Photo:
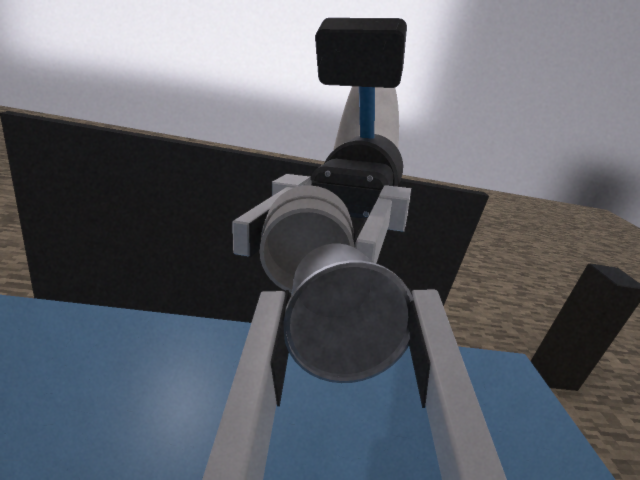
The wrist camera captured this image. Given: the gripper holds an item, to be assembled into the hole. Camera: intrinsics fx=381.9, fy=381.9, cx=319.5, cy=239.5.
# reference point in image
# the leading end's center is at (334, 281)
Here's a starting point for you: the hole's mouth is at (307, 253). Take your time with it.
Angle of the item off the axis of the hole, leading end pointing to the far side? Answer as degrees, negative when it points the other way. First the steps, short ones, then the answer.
If it were straight, the item would be seen about 28° from end-on
It's seen about 25° from end-on
Its tail end leans 28 - 25 = 3° to the near side, so its leading end points to the far side
Final answer: +3
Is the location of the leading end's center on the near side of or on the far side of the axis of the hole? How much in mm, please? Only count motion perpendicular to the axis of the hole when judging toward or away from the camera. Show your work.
Leading end at (334, 281), hole at (307, 253)
Gap along the axis ≈ 18.6 mm
Pushed straight in, it lands at (332, 264)
Its miss has a component of 11.3 px to the far side
Scale that way ≈ 1.82 px/mm
Offset = 11.3 / 1.82 = 6.2 mm
Final answer: Far side, 6.2 mm
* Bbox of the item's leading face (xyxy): [293, 243, 373, 318]
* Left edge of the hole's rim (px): (263, 255)
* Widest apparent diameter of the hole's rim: 87 px
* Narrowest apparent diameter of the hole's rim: 79 px
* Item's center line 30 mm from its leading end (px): (346, 313)
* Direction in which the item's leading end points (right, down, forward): [-0.12, -0.30, 0.95]
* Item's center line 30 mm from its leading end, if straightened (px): (337, 318)
